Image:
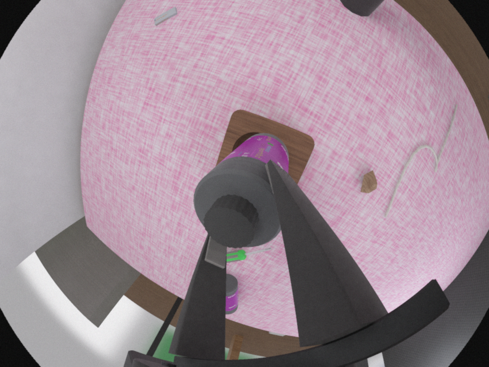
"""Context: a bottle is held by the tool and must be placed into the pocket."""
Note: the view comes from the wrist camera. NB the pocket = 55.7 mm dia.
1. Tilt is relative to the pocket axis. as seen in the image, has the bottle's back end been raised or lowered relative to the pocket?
it's been lowered.
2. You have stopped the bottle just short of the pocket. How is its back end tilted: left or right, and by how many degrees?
Left, 4.5°
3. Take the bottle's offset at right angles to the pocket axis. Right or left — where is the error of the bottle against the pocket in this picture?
Right
